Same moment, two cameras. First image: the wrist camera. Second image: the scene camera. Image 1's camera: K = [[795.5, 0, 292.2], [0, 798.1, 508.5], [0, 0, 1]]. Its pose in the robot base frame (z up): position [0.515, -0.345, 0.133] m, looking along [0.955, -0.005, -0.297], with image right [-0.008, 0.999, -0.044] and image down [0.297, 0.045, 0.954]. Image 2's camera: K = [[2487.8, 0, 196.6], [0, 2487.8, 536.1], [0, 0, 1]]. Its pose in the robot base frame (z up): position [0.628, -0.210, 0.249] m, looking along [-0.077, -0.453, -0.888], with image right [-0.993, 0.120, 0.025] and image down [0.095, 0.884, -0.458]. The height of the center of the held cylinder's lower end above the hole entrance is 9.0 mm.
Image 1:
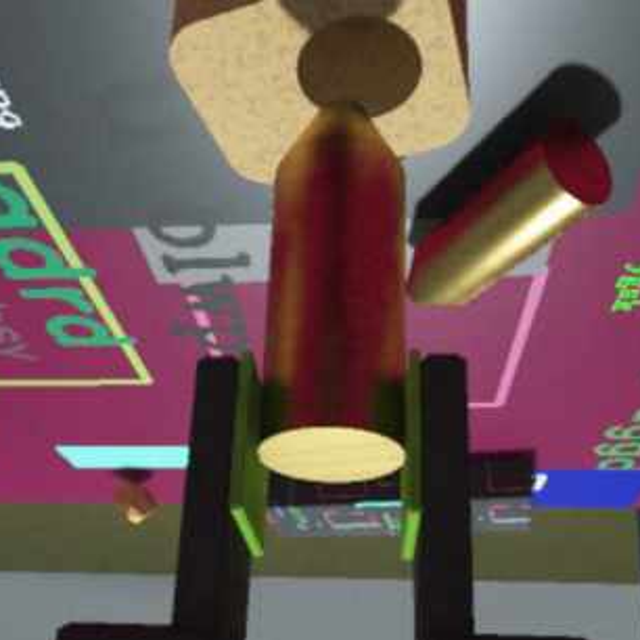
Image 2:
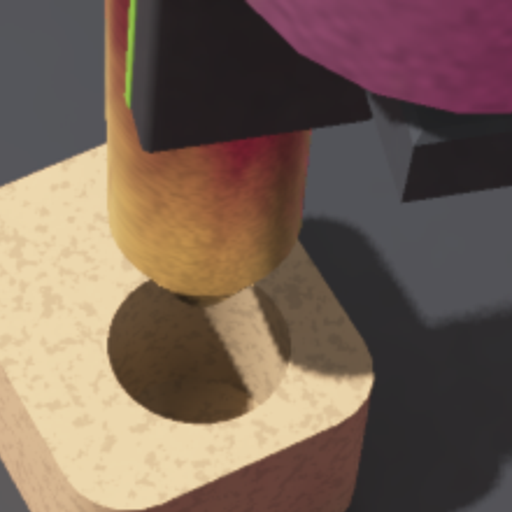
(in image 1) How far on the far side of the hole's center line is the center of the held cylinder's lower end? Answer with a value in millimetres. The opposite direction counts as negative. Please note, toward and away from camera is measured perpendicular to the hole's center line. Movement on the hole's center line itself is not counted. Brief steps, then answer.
Image 1: tip at (341,119), hole at (358,71)
Image 2: tip at (201,275), hole at (199,344)
Let g be the gap along the axis, d the offset away from image 1's camera, and s the offset to the right in image 1
s ≈ -2.3 mm
In image 1 it looks 6.0 mm out along the axis: 0.69 g + 0.72 d + 0.01 s = 6.0
In image 2 it looks -0.1 mm across the axis (right is positive): -0.98 d + 0.22 s = -0.1
Solving: g = 9.2 mm, d = -0.4 mm
Answer: -0.4
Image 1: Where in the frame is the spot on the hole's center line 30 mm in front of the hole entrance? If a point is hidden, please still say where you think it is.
(354,248)
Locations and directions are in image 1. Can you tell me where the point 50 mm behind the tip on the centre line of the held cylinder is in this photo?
(331,448)
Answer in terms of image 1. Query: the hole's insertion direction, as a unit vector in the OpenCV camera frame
[0.04, -0.95, 0.30]
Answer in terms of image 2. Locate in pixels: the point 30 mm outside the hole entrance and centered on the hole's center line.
(207,166)
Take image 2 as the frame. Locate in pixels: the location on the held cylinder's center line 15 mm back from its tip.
(206,184)
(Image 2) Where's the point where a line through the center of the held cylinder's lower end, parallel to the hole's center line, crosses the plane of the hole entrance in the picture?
(199,325)
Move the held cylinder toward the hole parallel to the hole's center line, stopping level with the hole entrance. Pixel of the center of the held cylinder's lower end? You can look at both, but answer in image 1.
(343,69)
